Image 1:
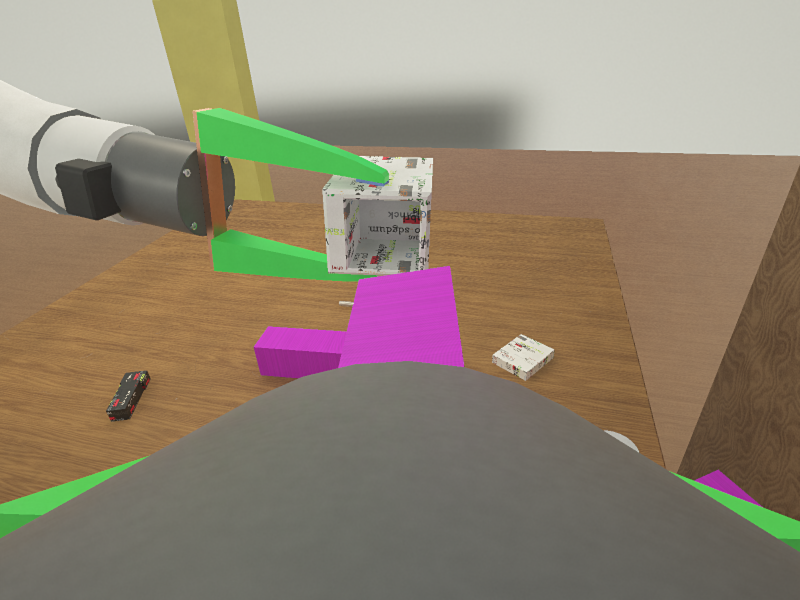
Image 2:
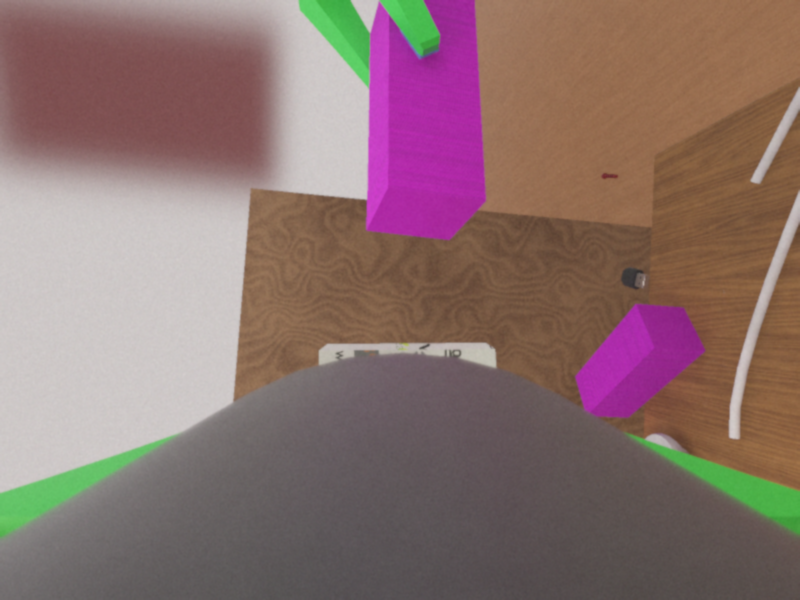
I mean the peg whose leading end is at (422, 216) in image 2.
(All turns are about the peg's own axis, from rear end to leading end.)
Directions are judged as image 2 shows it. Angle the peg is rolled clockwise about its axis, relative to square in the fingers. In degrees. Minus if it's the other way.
11
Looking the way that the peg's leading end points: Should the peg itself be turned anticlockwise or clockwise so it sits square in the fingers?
clockwise
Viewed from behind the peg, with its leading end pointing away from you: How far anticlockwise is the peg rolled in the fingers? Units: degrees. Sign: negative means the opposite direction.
11
